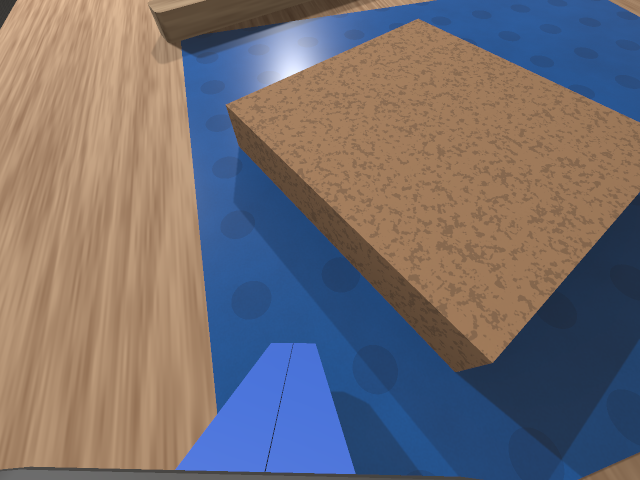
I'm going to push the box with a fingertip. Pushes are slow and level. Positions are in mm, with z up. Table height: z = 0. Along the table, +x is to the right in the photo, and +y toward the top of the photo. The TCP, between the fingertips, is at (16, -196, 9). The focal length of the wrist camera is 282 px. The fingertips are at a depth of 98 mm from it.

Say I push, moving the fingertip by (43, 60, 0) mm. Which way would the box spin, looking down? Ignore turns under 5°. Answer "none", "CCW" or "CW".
none

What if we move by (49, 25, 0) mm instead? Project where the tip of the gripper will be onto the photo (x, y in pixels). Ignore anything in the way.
(422, 281)

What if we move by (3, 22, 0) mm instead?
(304, 289)

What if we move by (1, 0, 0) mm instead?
(297, 348)

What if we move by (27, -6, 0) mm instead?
(372, 365)

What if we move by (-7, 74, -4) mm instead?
(286, 191)
